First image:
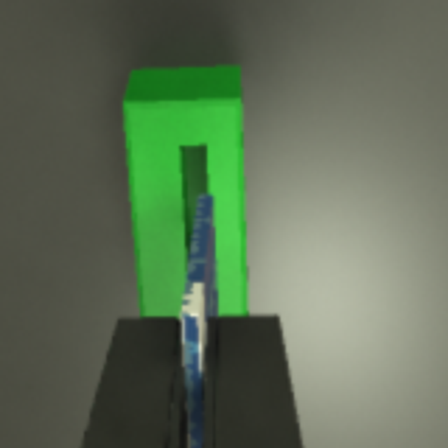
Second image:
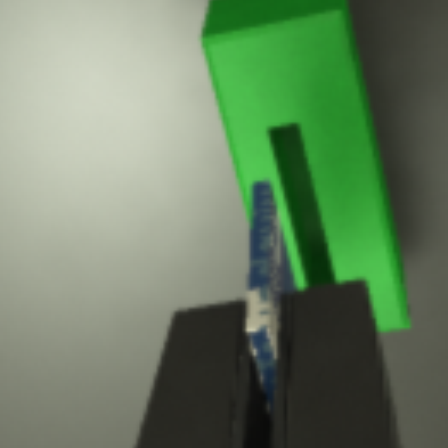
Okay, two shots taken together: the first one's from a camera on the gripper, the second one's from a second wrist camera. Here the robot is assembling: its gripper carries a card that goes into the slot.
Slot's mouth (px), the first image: (197, 222)
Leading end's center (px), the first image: (209, 270)
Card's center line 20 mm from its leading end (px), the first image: (201, 346)
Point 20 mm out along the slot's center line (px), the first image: (192, 286)
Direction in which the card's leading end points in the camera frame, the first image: [0.09, -0.42, 0.90]
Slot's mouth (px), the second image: (304, 215)
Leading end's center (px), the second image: (283, 268)
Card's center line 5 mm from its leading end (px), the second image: (283, 290)
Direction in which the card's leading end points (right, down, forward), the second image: [0.02, -0.41, 0.91]
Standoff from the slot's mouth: 14.1 mm
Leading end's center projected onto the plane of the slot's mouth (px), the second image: (286, 213)
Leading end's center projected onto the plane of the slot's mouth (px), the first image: (211, 226)
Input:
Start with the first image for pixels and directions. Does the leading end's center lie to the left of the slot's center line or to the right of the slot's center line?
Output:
Right
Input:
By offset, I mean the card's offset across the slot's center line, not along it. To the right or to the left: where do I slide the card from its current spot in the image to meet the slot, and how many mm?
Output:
To the left, 2.3 mm
